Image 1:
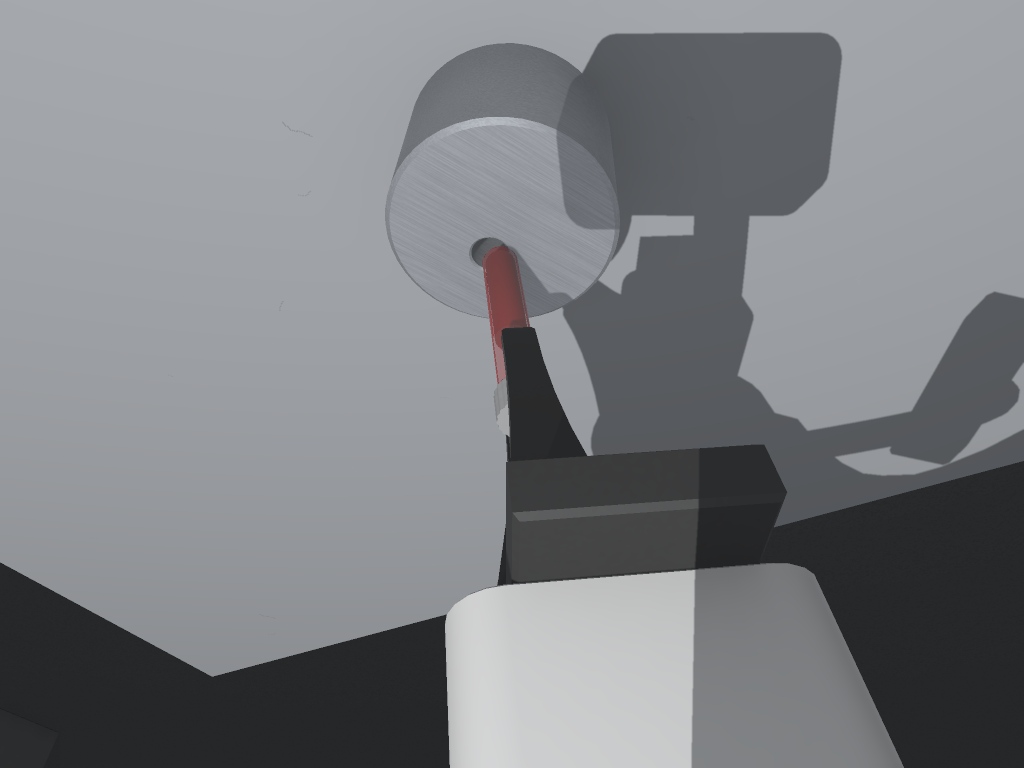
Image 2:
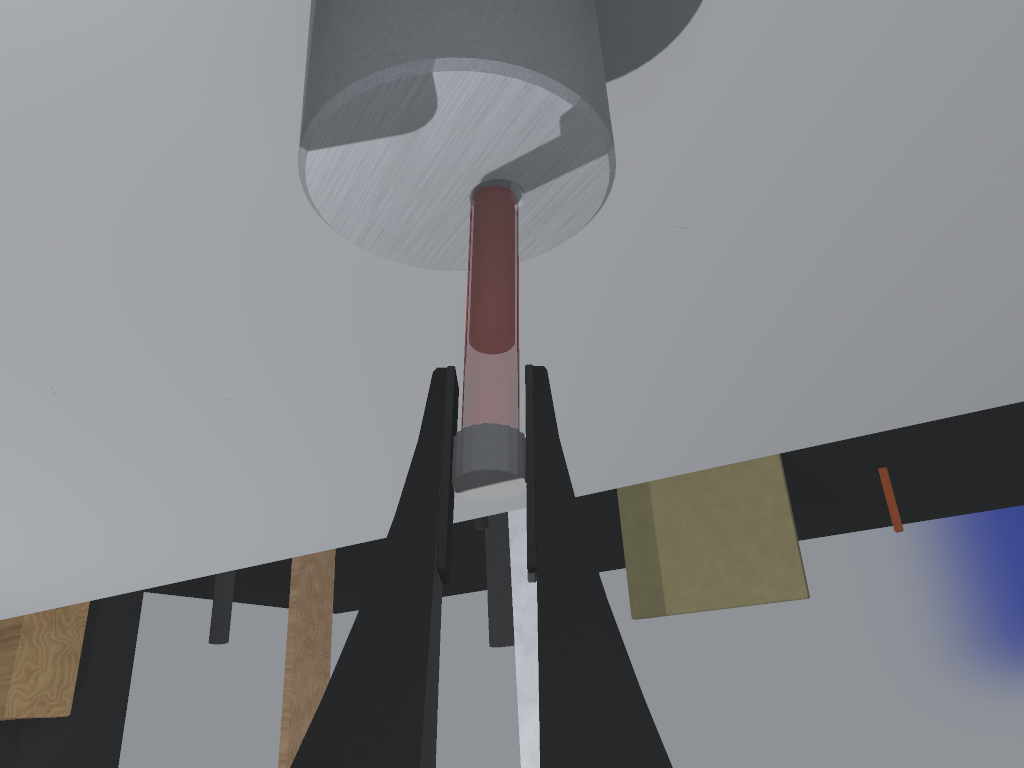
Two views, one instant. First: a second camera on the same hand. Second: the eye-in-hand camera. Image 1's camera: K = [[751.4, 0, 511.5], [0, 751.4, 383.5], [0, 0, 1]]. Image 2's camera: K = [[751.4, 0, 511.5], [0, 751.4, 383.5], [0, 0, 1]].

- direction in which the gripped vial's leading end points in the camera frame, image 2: [0.00, -0.85, 0.53]
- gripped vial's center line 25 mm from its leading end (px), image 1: (508, 317)
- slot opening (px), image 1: (489, 254)

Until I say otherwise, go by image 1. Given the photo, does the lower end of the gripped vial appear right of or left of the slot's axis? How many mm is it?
right, 2.7 mm

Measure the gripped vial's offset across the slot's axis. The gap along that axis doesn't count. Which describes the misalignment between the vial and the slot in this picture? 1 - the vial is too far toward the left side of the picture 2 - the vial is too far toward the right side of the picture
2
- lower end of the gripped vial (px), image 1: (499, 260)
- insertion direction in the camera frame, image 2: [-0.05, -0.91, 0.41]
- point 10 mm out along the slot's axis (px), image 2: (499, 239)

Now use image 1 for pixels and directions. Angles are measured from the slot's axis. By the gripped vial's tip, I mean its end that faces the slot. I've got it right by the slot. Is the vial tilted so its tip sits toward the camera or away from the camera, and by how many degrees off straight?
Tip away from the camera, 3°

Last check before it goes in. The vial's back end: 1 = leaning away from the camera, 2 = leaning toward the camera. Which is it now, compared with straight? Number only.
2
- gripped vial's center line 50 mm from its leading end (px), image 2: (490, 432)

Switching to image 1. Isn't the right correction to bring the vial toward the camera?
No
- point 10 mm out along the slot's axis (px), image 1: (487, 277)
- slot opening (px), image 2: (497, 197)
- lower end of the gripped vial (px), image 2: (494, 201)
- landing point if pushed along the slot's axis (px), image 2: (493, 188)

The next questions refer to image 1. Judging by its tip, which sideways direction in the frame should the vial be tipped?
Right

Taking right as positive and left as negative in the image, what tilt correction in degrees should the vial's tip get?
8°
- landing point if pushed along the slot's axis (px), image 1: (500, 253)
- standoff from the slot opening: 3.0 mm
